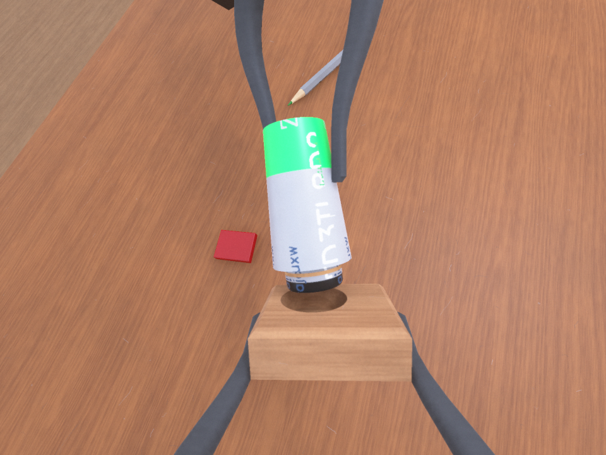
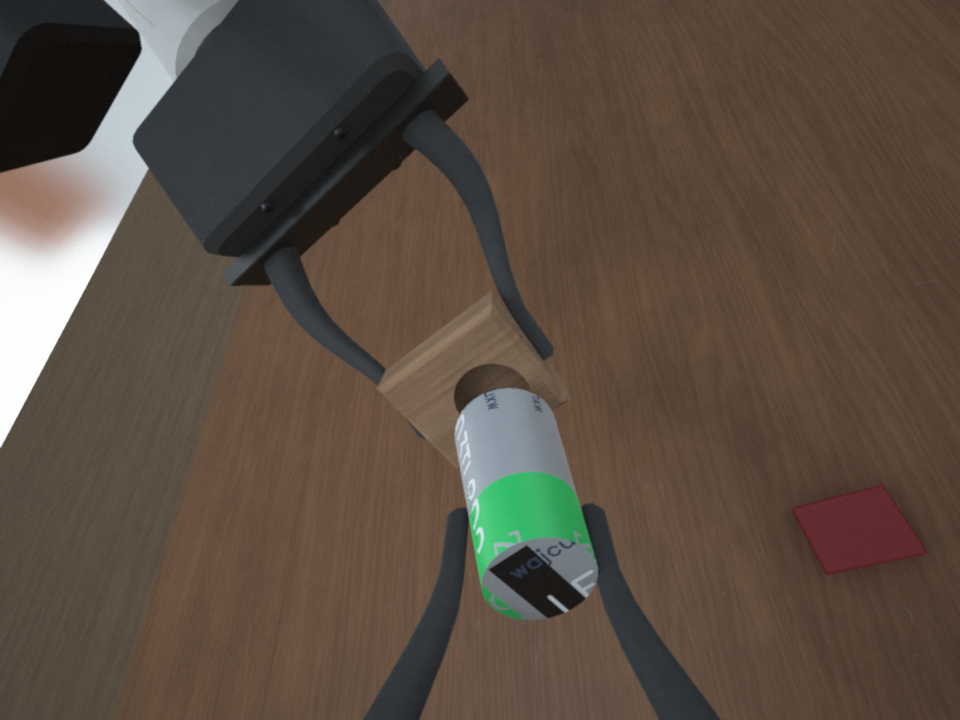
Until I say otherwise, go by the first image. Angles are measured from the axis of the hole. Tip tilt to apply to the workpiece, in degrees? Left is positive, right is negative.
+6°
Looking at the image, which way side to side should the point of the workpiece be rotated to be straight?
Left
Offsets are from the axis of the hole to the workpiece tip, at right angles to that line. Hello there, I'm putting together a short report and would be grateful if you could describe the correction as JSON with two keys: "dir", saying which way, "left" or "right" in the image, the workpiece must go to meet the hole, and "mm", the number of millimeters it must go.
{"dir": "left", "mm": 0.7}
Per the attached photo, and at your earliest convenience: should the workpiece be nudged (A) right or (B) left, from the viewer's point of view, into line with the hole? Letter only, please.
B
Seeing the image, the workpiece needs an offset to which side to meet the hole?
The left
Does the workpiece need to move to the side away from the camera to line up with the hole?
No
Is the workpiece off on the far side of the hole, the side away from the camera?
Yes
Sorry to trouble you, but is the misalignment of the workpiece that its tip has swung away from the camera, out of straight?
No
